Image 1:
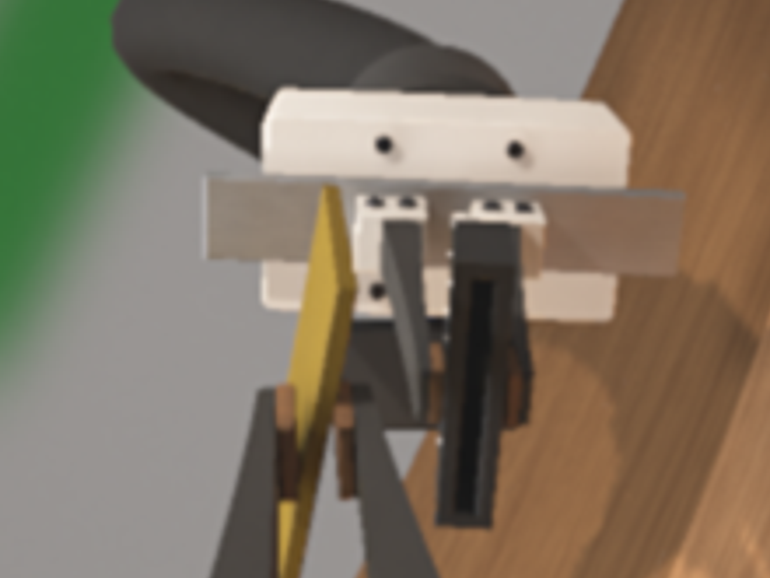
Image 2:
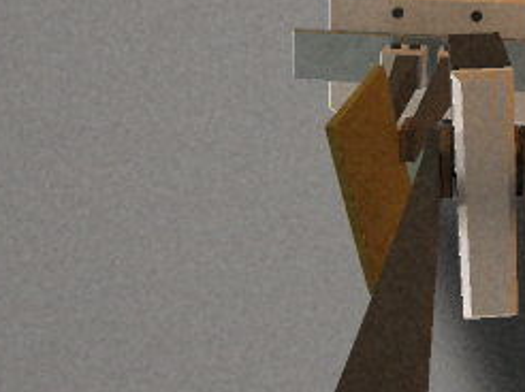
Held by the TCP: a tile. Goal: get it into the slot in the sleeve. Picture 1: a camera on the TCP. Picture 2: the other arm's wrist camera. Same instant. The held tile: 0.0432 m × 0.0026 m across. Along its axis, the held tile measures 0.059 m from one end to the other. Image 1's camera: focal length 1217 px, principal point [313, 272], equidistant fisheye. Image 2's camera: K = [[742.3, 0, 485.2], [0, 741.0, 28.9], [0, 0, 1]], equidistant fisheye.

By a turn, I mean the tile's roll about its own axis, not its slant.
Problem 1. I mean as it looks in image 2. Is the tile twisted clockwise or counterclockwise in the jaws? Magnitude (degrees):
counterclockwise, 13 degrees
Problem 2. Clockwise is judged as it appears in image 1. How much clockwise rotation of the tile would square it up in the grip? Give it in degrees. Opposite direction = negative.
-13
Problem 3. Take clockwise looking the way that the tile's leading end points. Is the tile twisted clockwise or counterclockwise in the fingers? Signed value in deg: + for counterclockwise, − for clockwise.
-13
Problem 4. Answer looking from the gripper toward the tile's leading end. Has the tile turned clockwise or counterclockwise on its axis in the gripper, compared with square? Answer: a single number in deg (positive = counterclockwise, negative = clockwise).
-13
